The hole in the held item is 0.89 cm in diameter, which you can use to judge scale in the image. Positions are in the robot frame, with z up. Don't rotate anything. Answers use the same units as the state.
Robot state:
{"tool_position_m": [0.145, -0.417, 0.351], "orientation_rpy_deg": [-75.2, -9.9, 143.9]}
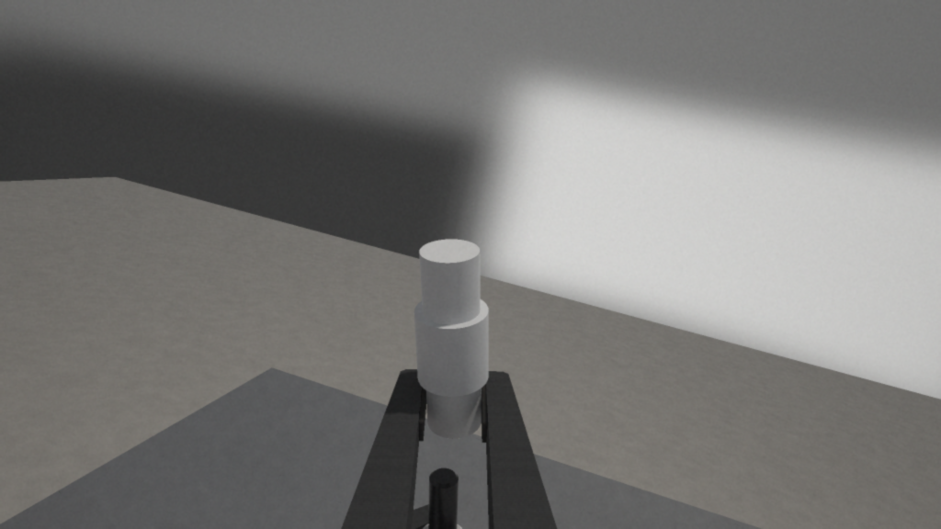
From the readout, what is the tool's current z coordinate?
0.351

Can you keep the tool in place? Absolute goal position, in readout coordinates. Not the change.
[0.145, -0.417, 0.351]
